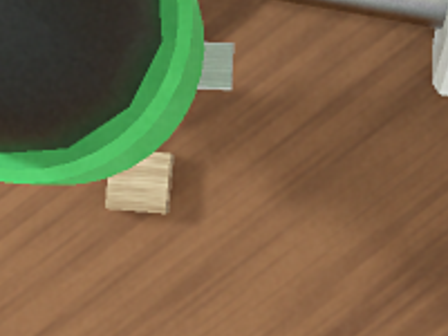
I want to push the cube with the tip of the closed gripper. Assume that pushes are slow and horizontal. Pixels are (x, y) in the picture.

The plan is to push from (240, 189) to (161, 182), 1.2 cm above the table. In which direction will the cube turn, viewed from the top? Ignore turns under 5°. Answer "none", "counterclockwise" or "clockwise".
none
